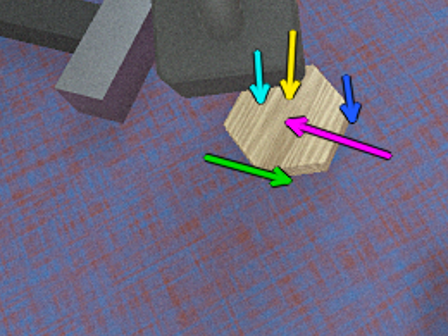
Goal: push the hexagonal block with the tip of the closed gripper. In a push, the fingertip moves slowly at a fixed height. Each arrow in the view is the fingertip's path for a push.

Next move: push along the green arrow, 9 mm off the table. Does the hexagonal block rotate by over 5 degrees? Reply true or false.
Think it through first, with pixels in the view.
The push goes from [206, 157] to [287, 180].
In the view, it goes mostly right.
The center of mass is at [289, 120].
The push's line passes below the center of mass.
Pushing right, below the center of mass, turns it counterclockwise.
Answer: true
